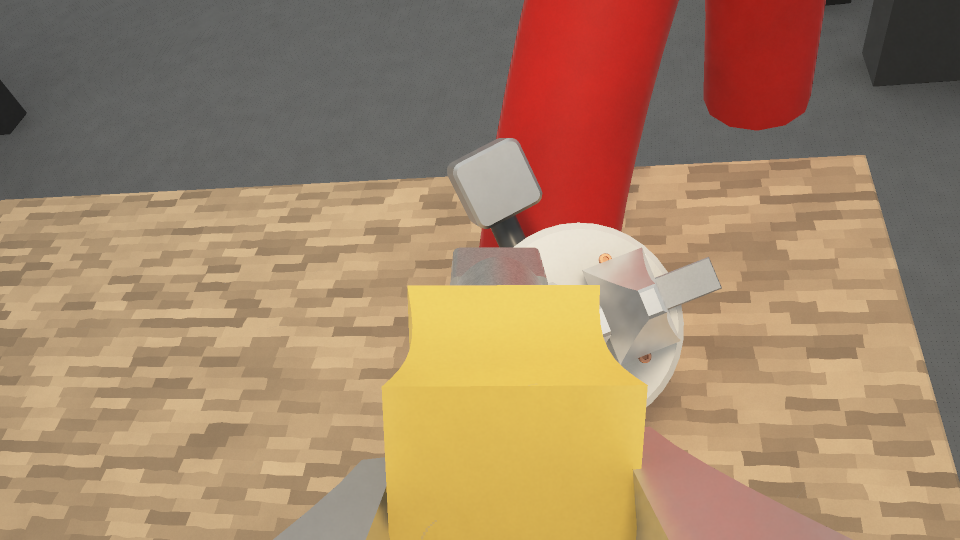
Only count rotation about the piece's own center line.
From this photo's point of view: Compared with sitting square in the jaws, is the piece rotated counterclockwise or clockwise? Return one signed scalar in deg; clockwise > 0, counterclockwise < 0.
7

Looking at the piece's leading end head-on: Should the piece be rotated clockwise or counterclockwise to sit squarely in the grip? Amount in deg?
7° clockwise

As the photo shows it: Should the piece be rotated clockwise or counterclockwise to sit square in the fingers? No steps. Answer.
counterclockwise

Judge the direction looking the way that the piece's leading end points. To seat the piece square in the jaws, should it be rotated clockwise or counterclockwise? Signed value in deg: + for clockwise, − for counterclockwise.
-7
